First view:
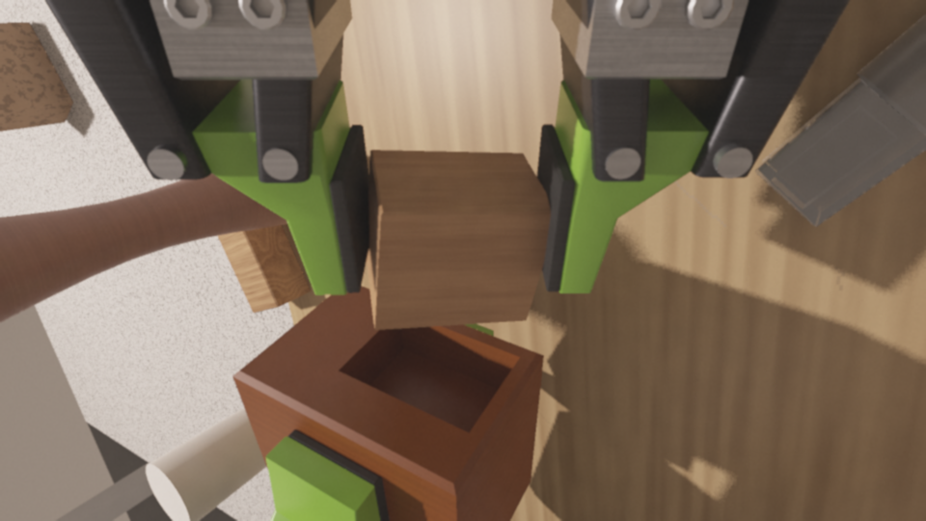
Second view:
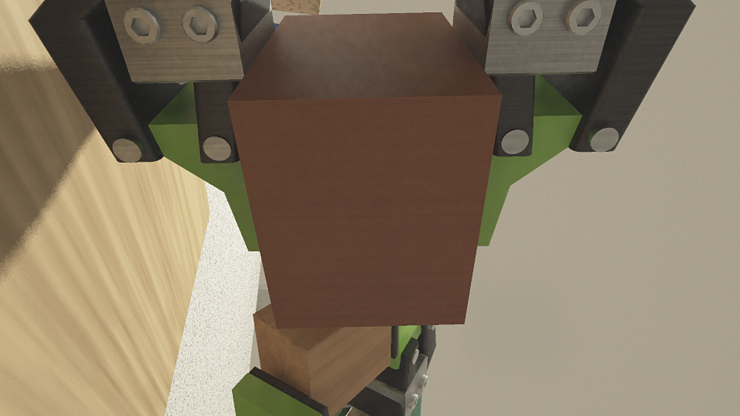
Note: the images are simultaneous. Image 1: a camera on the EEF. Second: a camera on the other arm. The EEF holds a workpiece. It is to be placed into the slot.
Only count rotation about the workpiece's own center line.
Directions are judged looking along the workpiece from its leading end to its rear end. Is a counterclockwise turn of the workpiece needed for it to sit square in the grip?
Yes

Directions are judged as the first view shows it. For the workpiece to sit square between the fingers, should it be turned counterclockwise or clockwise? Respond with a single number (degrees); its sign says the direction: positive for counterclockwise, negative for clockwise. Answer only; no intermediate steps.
-11

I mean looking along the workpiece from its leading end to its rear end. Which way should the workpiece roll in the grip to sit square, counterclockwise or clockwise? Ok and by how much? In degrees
Counterclockwise, 11 degrees

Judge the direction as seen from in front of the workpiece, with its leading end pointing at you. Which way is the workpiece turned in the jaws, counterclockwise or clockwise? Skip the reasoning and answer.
Clockwise
